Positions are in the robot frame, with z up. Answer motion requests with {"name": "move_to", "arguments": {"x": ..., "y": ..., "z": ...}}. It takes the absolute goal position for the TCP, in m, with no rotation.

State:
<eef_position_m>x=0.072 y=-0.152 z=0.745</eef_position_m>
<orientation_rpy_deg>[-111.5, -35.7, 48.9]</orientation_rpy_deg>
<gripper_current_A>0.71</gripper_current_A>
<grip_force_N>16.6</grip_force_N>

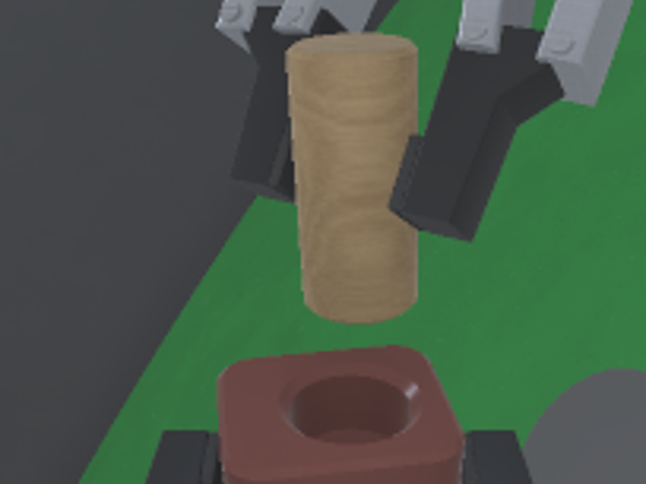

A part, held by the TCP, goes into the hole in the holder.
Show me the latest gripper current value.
0.71 A
